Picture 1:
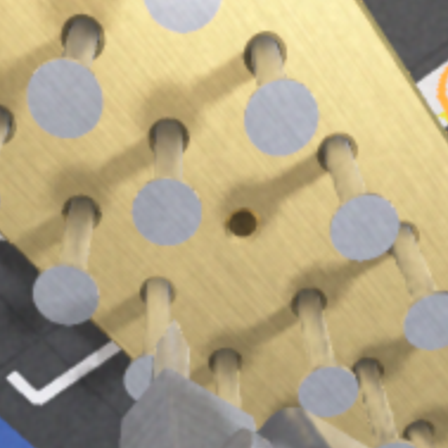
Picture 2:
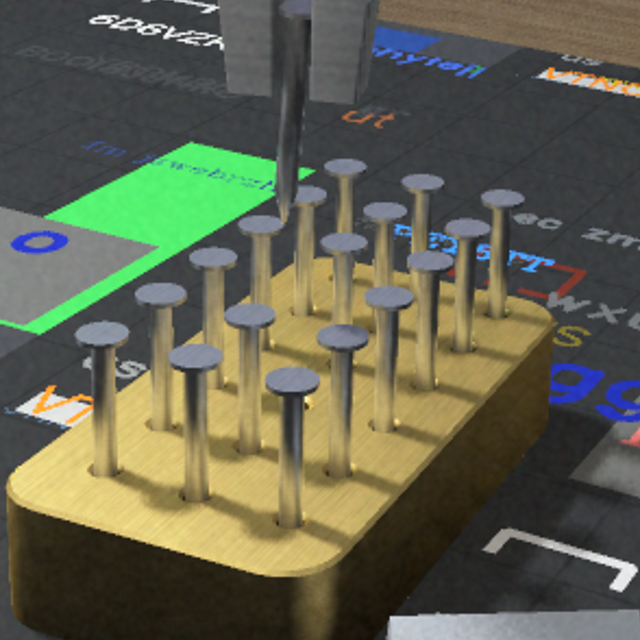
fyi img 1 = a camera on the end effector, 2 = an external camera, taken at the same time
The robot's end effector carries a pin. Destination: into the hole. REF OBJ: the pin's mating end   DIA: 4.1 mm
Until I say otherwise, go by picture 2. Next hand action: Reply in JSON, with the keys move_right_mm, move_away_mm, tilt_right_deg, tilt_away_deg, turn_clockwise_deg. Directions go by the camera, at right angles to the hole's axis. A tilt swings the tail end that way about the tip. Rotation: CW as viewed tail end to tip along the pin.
{"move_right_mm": 3.0, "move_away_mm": 12.9, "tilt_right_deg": -4, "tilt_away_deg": 2, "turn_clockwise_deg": 0}

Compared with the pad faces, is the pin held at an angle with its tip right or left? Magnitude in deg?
4° left

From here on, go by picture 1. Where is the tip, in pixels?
(174, 321)

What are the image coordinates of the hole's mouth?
(243, 226)

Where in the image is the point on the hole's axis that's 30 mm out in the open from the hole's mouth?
(255, 322)

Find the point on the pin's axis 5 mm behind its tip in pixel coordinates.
(172, 345)

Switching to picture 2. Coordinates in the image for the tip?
(283, 223)

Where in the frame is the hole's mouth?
(297, 403)

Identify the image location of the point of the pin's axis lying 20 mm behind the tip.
(292, 117)

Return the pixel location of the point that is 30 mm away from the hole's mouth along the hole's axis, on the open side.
(299, 259)

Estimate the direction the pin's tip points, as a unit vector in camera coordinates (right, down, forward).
[-0.13, 0.93, 0.36]

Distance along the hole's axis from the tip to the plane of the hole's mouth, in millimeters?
42.8 mm

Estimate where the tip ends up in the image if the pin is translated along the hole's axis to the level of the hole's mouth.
(281, 436)

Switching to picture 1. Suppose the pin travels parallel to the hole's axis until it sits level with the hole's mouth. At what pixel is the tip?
(175, 180)

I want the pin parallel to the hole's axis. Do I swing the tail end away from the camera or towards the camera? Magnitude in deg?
3° towards

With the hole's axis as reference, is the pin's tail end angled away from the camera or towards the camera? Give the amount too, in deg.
3° away
